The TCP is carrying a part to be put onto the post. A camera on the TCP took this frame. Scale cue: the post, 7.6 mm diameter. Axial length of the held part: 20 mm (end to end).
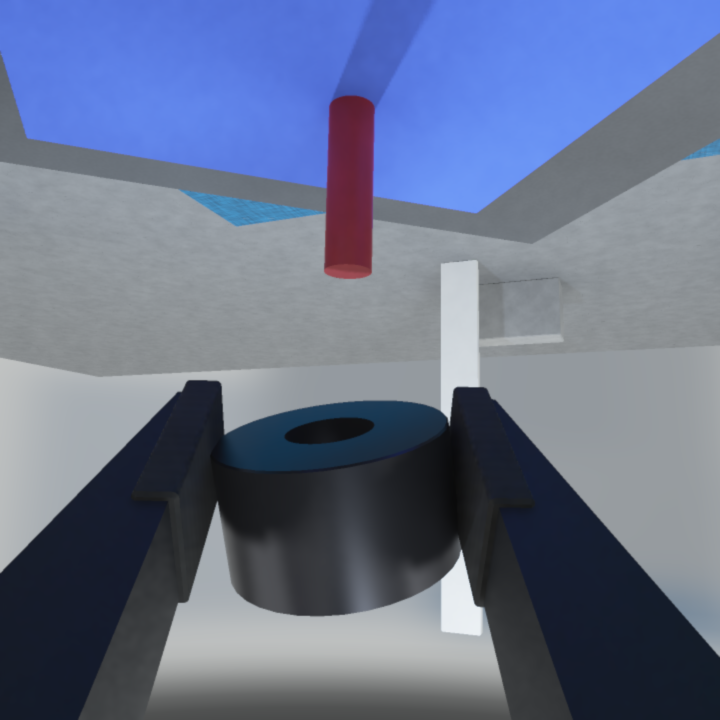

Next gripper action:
Swing the part's rear end 9 degrees to the left and 19 degrees toward the viewer, pivoting on its leading end. Move the part 2.3 mm to the right. Then slide it straight on.
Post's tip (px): (347, 271)
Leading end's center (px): (329, 430)
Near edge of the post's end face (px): (348, 264)
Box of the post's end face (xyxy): [324, 264, 371, 278]
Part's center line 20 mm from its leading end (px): (345, 550)
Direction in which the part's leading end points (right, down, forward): [-0.12, -0.98, -0.16]
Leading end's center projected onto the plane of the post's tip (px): (333, 274)
